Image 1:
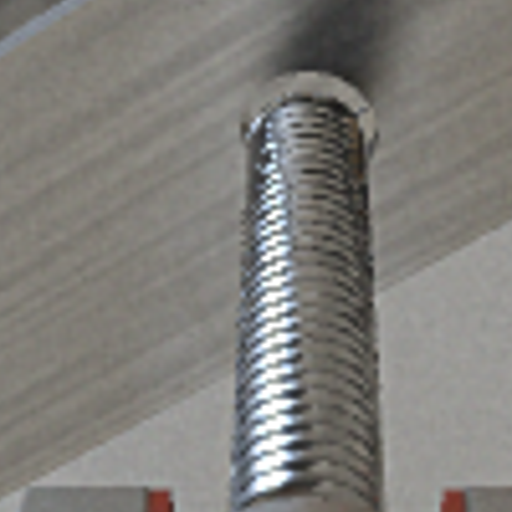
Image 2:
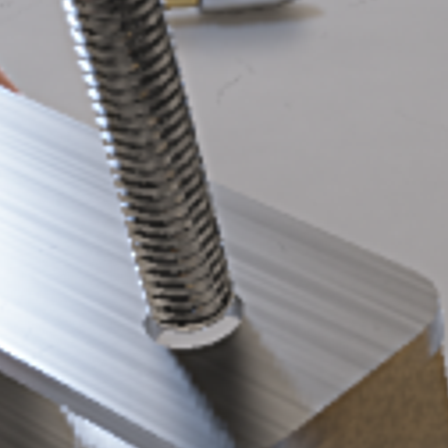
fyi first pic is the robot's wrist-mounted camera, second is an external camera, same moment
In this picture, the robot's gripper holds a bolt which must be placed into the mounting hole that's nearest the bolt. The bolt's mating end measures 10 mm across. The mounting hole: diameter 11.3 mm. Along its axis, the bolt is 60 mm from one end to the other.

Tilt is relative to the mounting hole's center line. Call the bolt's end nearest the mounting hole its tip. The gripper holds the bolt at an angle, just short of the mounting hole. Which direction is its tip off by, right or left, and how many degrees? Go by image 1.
Left, 5 degrees
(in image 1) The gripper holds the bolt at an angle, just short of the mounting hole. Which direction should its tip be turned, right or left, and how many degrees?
Right, 5 degrees
